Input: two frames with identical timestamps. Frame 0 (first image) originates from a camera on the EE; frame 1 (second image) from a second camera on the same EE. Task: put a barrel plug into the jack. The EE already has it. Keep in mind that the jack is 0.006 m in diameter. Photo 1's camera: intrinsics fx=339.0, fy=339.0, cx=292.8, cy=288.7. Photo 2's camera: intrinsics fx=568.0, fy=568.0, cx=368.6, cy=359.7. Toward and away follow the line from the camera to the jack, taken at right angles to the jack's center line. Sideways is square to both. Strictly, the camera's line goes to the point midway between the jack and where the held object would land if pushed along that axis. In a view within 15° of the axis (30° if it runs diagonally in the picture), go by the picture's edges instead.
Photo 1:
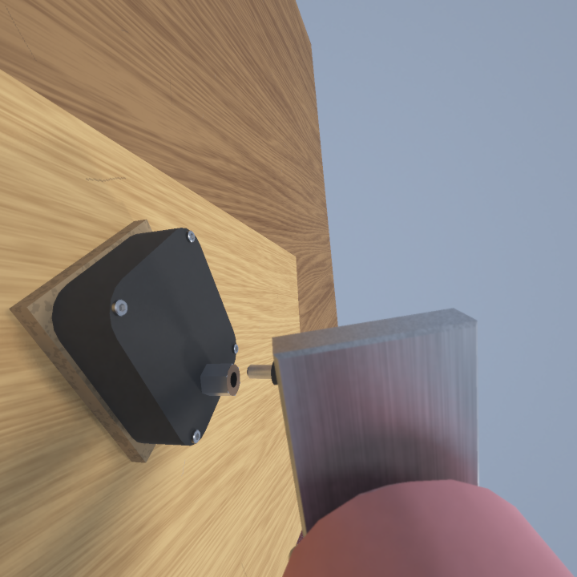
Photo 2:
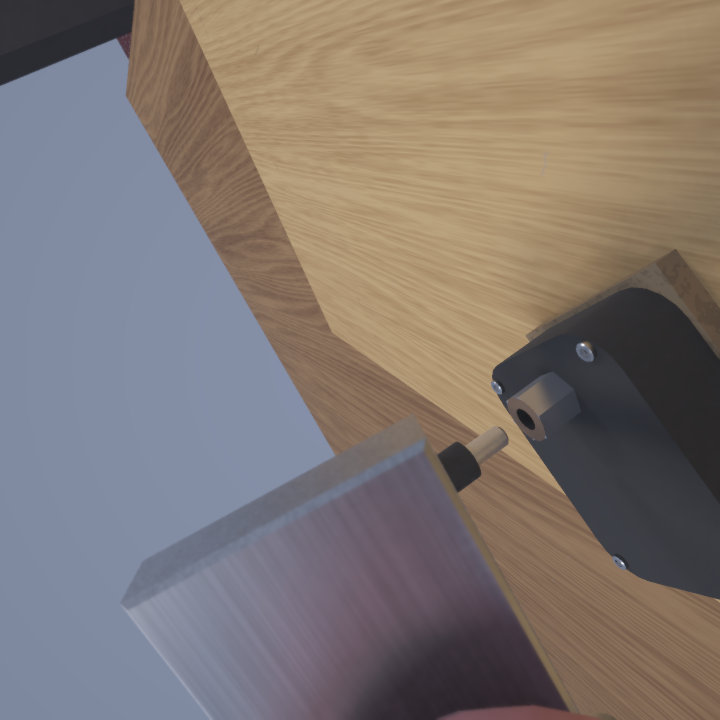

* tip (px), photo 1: [248, 371]
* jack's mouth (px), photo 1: [233, 379]
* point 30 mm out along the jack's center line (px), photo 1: [308, 379]
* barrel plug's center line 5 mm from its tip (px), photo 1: [260, 371]
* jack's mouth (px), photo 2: [525, 419]
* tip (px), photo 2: [502, 433]
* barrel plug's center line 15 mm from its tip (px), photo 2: [453, 468]
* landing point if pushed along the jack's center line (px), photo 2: [518, 421]
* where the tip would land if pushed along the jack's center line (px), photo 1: [236, 371]
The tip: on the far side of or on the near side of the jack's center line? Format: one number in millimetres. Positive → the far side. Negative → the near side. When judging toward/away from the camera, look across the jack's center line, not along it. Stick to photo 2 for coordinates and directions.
+4
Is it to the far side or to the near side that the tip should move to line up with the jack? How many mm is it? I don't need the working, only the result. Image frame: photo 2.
near side, 4 mm
